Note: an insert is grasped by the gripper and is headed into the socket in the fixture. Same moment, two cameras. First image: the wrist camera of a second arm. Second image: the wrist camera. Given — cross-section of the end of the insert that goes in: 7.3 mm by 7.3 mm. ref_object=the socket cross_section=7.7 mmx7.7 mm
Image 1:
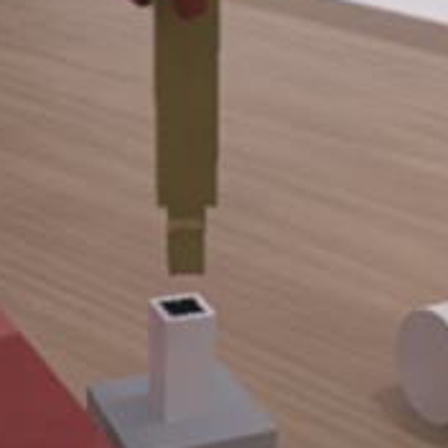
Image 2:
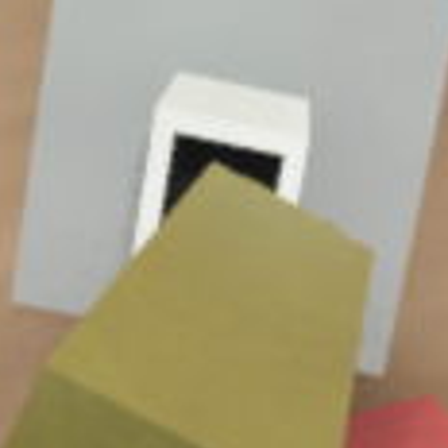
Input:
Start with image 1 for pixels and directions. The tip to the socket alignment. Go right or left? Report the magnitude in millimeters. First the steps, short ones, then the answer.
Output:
Tip at (185, 269), socket at (182, 306)
Gap along the axis ≈ 10.6 mm
Pushed straight in, it lands at (184, 315)
Its miss has a component of 2.9 px right
Scale that way ≈ 4.81 px/mm
Offset = 2.9 / 4.81 = 0.6 mm
Answer: Left, 0.6 mm

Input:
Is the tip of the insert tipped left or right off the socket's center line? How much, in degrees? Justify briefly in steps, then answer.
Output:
Tip at (185, 269)
30 mm back along its center line: (185, 124)
If it were straight, that would be at (188, 126)
The difference has a component of 3.1 px left
At about 5.28 px/mm, that's 3.1 / 5.28 = 0.6 mm
Its tail end leans asin(0.6 / 30) = 1° that way, so its tip points right
Answer: Right, 1°

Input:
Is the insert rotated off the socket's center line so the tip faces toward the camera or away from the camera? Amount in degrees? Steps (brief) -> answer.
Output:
Tip at (185, 269)
30 mm back along its center line: (185, 124)
If it were straight, that would be at (188, 126)
The difference has a component of 2.6 px away from the camera
At about 1.54 px/mm, that's 2.6 / 1.54 = 1.7 mm
Its tail end leans asin(1.7 / 30) = 3° that way, so its tip points toward the camera
Answer: Toward, 3°

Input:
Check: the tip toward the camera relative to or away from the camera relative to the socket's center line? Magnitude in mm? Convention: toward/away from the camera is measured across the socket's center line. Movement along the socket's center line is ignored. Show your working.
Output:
Tip at (185, 269), socket at (182, 306)
Gap along the axis ≈ 10.6 mm
Pushed straight in, it lands at (184, 315)
Its miss has a component of 8.5 px toward the camera
Scale that way ≈ 2.1 px/mm
Offset = 8.5 / 2.1 = 4.0 mm
Answer: Toward, 4.0 mm

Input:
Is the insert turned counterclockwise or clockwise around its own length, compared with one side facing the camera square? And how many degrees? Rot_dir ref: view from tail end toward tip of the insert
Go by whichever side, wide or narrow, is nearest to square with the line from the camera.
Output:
Can't tell exactly from this view: probably between 4° clockwise and 29° counterclockwise. A closer look or another angle would help.

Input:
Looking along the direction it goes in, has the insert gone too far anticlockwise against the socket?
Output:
No

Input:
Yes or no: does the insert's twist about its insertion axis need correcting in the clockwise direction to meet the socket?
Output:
No

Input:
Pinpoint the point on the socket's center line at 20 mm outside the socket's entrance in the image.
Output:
(183, 219)

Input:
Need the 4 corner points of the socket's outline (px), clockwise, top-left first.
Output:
(158, 301), (192, 297), (205, 312), (171, 317)

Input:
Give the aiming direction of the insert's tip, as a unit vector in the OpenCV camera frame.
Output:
[-0.08, 0.90, 0.43]

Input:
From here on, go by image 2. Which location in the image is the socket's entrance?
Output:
(219, 198)

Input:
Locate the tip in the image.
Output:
(269, 249)

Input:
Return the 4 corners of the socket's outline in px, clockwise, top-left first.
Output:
(175, 134), (282, 156), (262, 262), (158, 240)

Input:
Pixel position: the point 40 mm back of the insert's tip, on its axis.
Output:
(204, 389)

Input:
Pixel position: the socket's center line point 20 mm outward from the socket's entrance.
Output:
(206, 249)

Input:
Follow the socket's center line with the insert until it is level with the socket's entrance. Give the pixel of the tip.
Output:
(272, 222)

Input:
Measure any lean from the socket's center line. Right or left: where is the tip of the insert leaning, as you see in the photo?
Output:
right

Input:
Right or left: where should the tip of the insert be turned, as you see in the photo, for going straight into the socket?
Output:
left

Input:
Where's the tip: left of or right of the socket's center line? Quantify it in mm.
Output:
Right, 3.7 mm

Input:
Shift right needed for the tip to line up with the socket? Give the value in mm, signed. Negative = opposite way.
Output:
-3.7
